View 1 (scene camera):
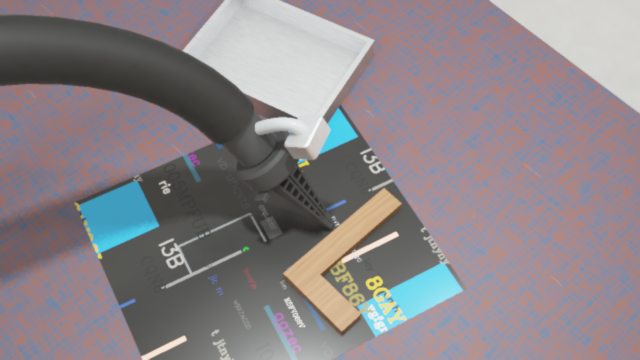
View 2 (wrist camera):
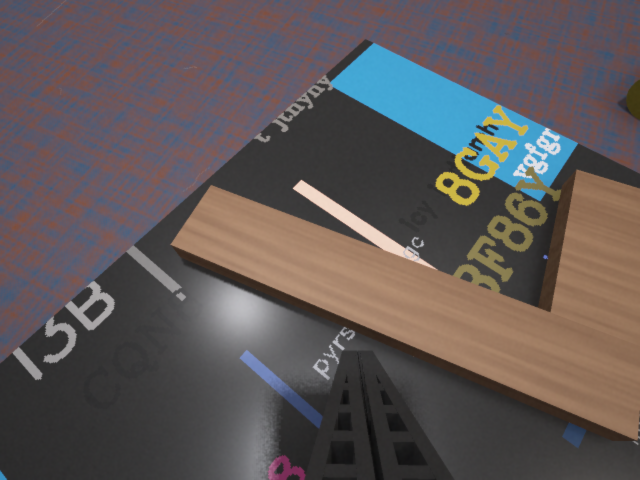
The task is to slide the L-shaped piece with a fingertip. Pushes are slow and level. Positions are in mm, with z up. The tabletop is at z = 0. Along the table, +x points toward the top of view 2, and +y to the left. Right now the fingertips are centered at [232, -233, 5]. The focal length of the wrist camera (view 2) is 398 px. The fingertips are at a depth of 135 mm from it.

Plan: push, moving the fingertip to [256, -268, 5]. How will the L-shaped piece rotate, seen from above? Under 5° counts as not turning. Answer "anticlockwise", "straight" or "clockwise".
straight

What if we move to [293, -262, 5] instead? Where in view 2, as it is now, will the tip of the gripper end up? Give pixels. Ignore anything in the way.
[421, 202]

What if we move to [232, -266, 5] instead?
[453, 354]

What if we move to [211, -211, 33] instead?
[279, 418]

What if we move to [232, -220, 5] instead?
[318, 356]
